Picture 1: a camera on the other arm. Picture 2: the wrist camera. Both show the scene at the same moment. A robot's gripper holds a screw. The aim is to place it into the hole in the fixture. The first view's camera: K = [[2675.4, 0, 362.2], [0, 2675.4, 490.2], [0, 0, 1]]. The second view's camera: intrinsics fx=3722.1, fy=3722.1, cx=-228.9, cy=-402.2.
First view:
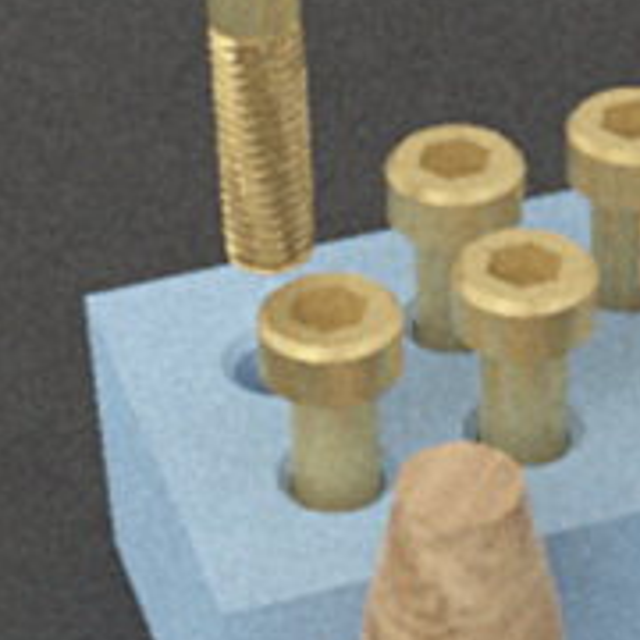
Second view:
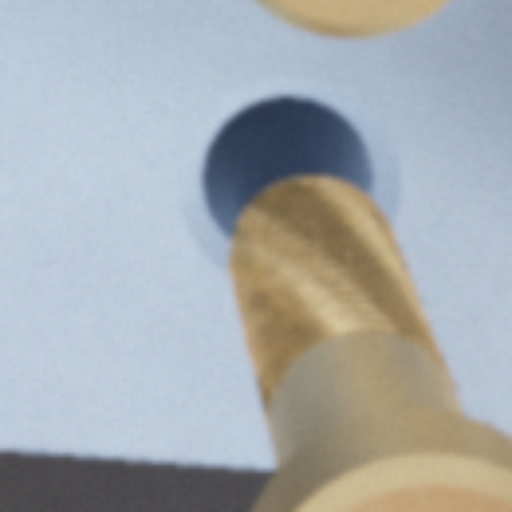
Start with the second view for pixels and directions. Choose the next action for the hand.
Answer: It's lined up and straight, so push it straight in.
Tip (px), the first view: [271, 252]
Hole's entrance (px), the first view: [279, 359]
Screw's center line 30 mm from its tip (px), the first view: [255, 18]
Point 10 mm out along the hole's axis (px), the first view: [274, 289]
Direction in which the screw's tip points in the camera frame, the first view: [0.03, 0.76, 0.64]
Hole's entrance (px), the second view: [289, 185]
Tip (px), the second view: [312, 256]
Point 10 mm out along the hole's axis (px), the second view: [303, 230]
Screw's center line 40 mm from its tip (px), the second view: [388, 494]
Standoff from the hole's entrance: 15.2 mm
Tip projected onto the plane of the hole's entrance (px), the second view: [289, 186]
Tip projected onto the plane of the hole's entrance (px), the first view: [278, 359]
